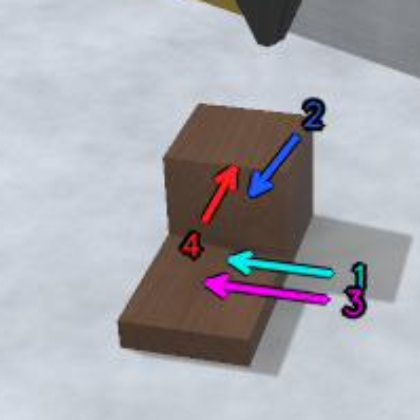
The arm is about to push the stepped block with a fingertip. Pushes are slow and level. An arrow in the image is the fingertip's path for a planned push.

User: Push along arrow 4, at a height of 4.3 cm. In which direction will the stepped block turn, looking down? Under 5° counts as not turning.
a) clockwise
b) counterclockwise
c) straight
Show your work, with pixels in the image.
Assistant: The push goes from (205, 219) to (233, 168).
In the image, it goes mostly up.
The center of mass is at (234, 212). Projected to the push's height, it's at (232, 170).
The push's line passes through the center of mass.
Pushing up, through the center of mass, slides it with almost no turn.
Answer: c
